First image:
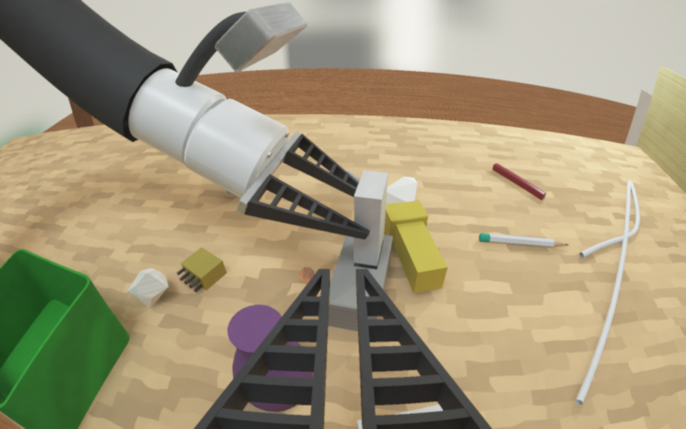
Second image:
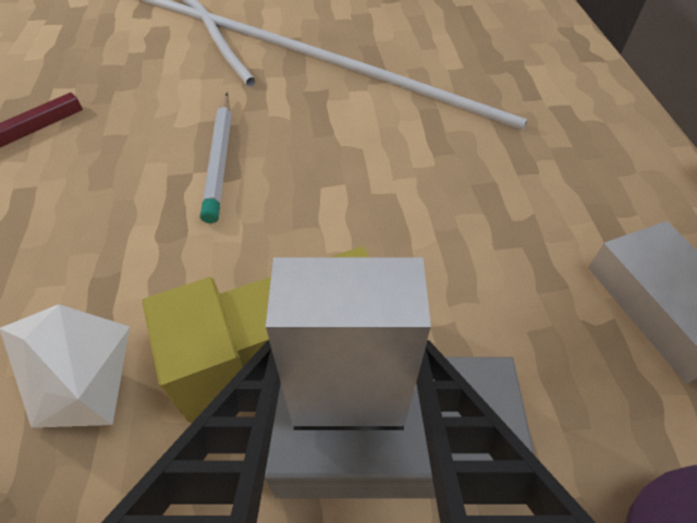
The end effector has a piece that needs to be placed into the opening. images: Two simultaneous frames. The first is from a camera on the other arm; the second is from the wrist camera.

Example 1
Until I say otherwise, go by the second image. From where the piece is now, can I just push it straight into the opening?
Yes. It's lined up and straight, so guide it straight in.

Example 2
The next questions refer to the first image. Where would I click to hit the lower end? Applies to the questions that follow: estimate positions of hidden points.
(369, 249)

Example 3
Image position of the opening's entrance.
(369, 252)

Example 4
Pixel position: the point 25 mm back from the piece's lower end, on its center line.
(370, 226)

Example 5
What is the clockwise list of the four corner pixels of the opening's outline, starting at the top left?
(361, 237), (383, 240), (377, 269), (353, 266)

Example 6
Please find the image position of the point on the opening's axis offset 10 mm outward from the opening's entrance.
(369, 243)

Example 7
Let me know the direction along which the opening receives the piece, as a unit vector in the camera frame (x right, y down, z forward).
[0.02, 0.79, 0.61]

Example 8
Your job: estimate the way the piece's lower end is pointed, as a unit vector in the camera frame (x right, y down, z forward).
[0.01, 0.79, 0.61]

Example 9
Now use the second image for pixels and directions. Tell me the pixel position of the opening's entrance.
(348, 401)

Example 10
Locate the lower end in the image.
(348, 397)

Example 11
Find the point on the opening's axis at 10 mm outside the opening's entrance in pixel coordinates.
(348, 390)

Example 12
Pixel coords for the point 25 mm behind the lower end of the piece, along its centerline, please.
(348, 365)

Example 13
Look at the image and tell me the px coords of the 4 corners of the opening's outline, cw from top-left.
(296, 374), (400, 374), (404, 430), (293, 430)

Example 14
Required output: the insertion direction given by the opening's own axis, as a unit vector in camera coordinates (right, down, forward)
[0.00, 0.60, 0.80]

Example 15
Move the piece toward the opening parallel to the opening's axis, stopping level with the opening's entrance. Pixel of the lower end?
(348, 401)

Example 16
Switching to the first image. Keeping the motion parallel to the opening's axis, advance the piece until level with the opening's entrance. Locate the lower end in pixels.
(369, 252)

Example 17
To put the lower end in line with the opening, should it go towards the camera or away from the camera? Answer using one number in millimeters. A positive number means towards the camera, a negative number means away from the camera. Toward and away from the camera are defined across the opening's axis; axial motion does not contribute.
0.0
